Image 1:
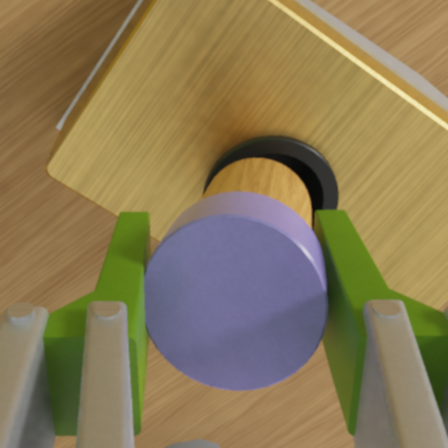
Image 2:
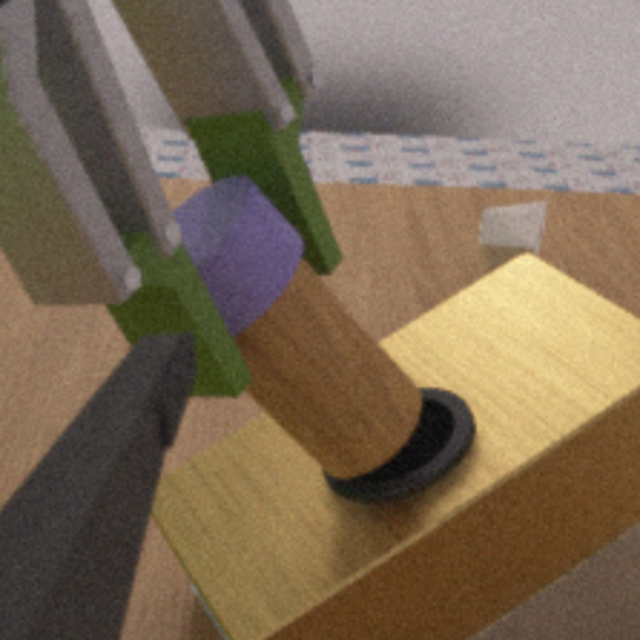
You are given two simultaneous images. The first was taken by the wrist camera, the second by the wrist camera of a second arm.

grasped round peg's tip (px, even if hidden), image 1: (257, 208)
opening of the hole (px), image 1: (270, 201)
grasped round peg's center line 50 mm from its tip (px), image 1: (241, 267)
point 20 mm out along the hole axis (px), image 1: (278, 235)
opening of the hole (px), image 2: (395, 438)
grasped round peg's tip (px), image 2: (374, 432)
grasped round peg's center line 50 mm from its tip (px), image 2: (248, 298)
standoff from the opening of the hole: 6.4 mm
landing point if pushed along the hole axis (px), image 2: (383, 451)
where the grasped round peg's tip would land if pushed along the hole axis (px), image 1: (255, 198)
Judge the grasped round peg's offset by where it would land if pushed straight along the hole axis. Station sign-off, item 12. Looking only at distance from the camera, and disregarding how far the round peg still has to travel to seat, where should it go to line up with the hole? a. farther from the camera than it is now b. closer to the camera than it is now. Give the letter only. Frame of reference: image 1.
a
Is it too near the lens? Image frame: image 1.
Yes
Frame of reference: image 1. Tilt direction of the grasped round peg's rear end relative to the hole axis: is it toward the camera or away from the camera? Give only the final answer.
toward
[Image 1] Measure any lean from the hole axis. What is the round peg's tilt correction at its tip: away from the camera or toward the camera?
The tip needs 14° toward the camera.
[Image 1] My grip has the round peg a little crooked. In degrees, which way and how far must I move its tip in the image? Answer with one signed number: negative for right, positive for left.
6°
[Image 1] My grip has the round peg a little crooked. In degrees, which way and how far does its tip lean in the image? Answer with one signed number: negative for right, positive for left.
-6°
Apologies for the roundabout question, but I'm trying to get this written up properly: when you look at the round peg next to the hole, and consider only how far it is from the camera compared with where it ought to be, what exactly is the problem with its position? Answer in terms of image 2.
It's too close to the camera
